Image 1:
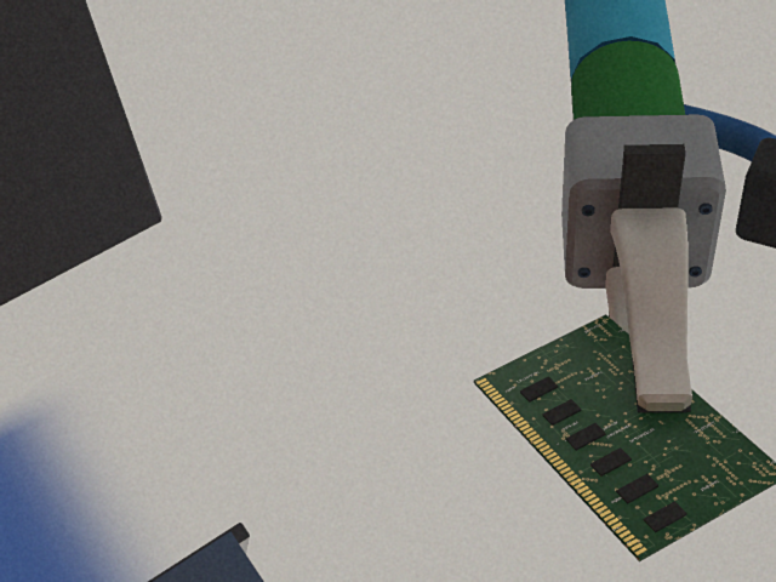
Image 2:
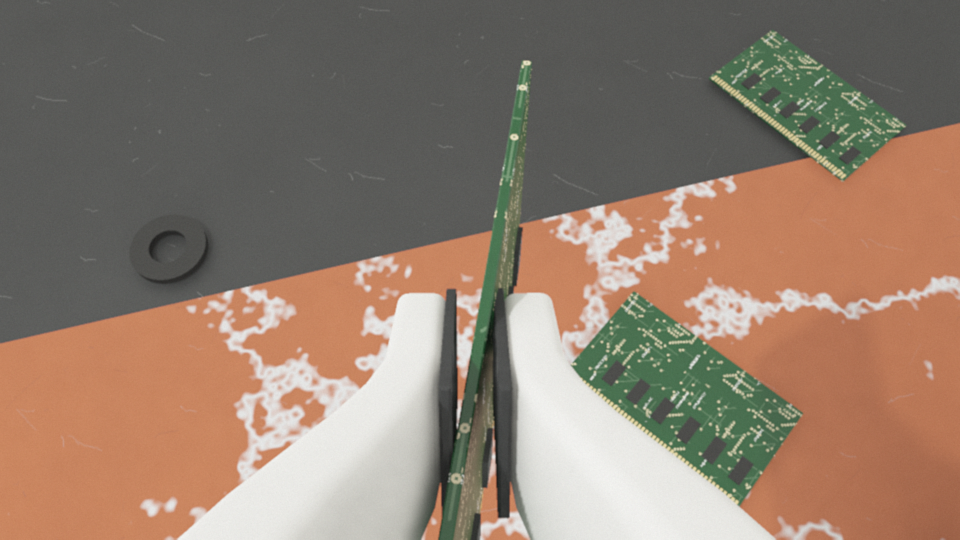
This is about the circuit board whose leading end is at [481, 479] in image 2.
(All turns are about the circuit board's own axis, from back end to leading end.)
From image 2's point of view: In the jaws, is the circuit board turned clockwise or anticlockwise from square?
clockwise

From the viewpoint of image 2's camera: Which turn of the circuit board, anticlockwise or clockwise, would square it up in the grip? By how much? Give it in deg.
9° anticlockwise
